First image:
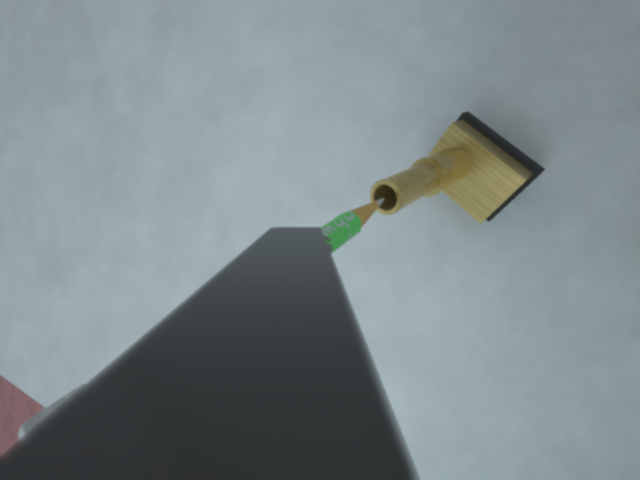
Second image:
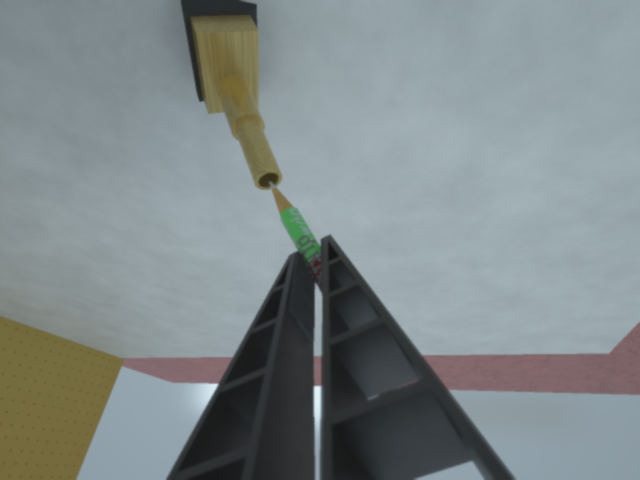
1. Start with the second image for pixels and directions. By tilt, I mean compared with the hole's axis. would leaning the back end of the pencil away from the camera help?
yes
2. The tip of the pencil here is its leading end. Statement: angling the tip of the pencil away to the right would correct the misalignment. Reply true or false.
true
